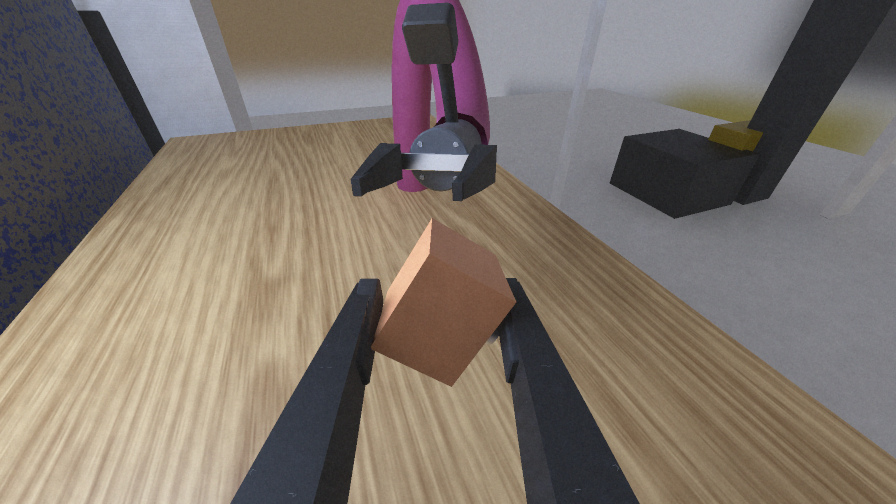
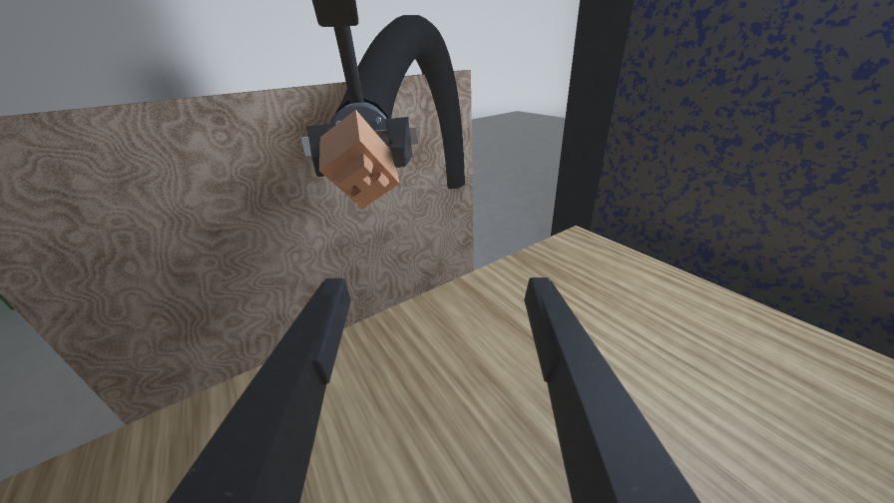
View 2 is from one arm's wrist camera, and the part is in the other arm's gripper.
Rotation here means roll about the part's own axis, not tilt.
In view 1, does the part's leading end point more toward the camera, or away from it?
away
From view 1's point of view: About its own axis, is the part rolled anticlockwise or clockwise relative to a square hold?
clockwise
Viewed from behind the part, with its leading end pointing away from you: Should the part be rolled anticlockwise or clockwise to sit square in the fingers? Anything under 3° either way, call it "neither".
anticlockwise
